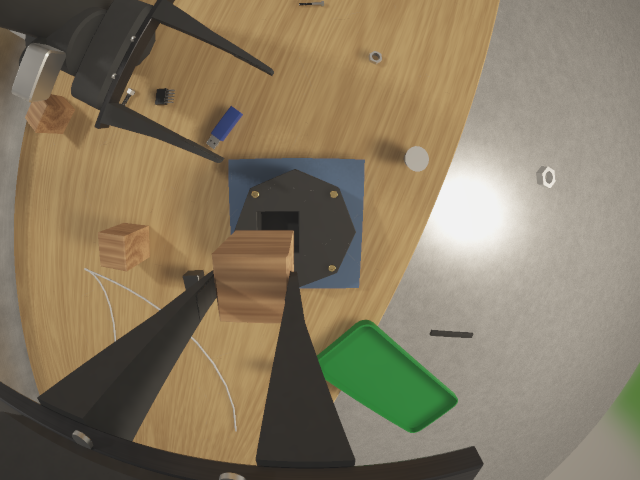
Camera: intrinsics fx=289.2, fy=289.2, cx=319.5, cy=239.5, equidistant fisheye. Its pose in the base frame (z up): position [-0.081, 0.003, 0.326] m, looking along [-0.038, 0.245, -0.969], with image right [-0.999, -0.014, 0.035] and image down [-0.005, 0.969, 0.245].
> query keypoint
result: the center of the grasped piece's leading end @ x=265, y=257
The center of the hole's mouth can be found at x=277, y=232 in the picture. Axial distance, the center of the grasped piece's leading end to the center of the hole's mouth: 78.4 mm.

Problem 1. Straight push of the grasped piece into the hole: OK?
Yes. It's lined up and straight, so guide it straight in.
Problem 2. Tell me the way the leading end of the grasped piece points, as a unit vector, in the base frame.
[0.01, -0.01, -1.00]
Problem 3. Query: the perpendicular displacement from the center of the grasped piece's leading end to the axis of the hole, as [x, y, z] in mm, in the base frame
[-0.3, 0.0, 0.0]
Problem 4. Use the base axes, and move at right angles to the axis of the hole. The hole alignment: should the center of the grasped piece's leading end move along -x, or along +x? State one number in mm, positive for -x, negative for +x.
0.3
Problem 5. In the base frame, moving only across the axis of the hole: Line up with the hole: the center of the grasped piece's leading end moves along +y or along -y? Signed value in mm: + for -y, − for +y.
0.0
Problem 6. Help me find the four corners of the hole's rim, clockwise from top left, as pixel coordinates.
x=256, y=211, x=298, y=211, x=298, y=252, x=258, y=252
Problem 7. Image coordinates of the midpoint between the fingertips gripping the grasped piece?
x=254, y=280
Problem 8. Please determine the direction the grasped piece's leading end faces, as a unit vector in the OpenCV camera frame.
[-0.04, -0.25, 0.97]
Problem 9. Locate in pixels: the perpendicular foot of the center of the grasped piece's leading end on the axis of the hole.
x=265, y=257
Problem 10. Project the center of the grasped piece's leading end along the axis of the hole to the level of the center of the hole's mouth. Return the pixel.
x=277, y=232
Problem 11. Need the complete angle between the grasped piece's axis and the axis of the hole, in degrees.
1
